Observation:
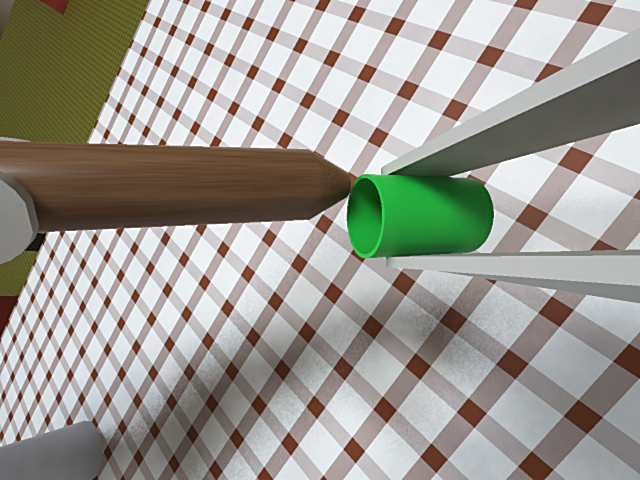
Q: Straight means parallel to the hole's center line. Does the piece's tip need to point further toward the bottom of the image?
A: Yes
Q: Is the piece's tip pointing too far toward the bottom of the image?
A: No
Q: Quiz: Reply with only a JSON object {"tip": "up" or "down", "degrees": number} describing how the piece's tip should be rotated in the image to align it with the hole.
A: {"tip": "down", "degrees": 1.9}
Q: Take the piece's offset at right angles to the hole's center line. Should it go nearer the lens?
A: Yes
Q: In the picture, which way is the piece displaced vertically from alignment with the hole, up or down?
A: Up
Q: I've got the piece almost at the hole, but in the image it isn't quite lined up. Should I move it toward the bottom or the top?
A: bottom
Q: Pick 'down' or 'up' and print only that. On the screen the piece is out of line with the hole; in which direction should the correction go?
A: down
